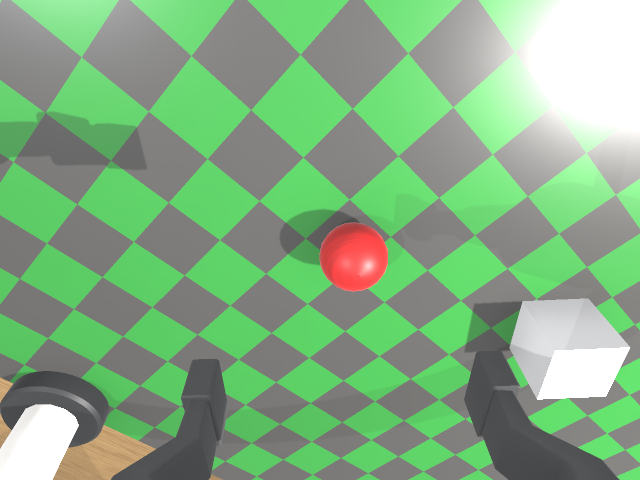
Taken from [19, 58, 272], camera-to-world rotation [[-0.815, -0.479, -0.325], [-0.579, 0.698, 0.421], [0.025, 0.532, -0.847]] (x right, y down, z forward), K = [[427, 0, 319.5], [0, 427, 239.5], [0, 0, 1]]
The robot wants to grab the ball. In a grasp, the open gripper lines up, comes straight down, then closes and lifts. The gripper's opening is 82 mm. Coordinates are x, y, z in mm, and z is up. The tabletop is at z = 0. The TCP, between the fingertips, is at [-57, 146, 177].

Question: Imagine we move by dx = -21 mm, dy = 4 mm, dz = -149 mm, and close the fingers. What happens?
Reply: The fingers miss it, and close on air.

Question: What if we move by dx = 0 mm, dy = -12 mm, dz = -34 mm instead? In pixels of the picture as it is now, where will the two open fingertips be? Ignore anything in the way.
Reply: [253, 294] and [463, 288]

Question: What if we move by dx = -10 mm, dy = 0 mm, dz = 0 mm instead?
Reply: [249, 394] and [488, 387]
